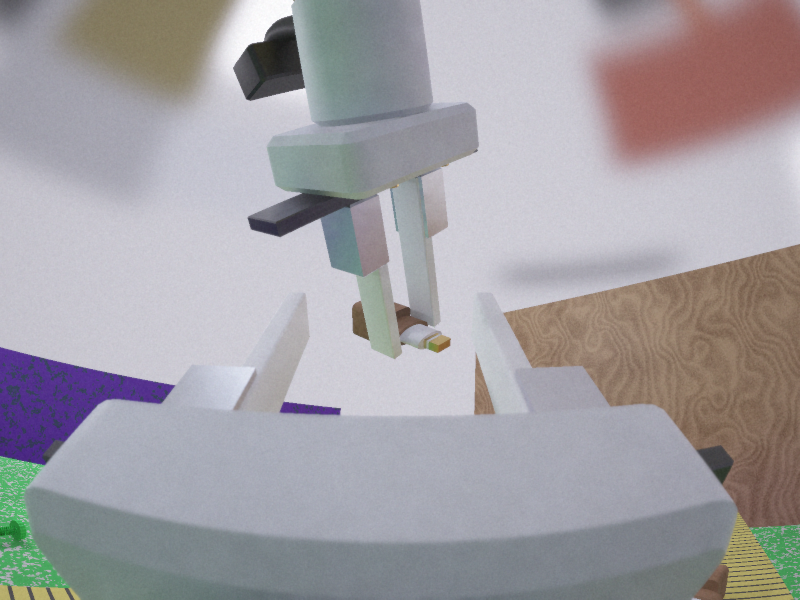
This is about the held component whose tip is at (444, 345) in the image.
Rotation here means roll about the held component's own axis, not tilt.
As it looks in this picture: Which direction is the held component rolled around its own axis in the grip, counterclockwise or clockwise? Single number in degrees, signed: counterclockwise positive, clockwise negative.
-13
